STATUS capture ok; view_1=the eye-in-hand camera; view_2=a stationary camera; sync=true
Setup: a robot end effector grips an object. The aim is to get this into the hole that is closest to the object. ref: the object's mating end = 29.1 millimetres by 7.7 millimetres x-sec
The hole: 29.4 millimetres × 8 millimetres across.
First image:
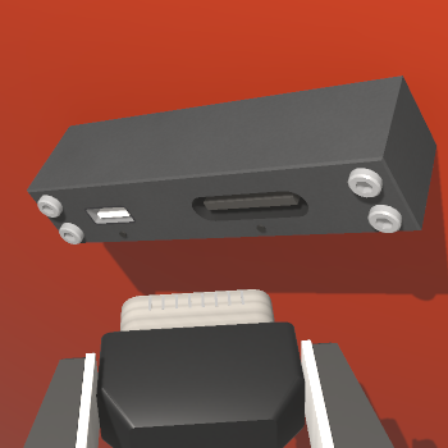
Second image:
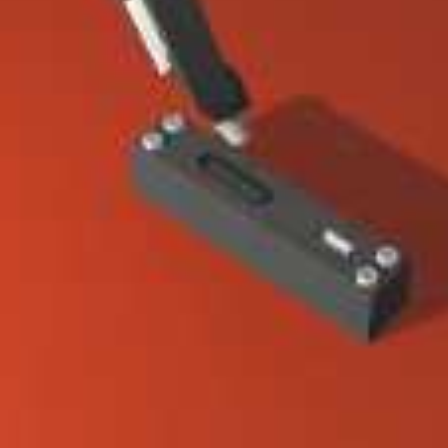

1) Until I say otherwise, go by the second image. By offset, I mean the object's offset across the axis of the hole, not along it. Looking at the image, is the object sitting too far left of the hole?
Yes

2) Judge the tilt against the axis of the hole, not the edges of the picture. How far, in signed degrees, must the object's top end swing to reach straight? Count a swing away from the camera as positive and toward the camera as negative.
-17°

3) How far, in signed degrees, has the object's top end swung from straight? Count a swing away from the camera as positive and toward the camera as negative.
+17°

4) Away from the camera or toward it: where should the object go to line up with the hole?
Away from it

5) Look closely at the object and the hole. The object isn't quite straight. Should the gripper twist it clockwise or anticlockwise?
anticlockwise

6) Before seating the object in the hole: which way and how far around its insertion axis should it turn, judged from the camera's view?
counterclockwise 25°

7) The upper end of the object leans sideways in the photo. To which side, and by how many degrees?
Left, 22°
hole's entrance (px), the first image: (247, 206)
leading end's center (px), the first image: (196, 306)
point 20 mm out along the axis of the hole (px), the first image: (217, 284)
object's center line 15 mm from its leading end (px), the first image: (199, 371)
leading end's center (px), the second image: (230, 125)
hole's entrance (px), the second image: (235, 178)
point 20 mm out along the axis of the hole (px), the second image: (235, 136)
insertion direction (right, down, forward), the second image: [-0.01, 0.69, 0.72]
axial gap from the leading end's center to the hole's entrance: 27.4 mm
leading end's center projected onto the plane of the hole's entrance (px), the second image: (230, 183)
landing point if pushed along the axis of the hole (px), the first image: (240, 198)

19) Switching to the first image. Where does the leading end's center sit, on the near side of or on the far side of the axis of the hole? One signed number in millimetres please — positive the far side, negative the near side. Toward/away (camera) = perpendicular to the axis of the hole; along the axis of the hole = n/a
-1.9
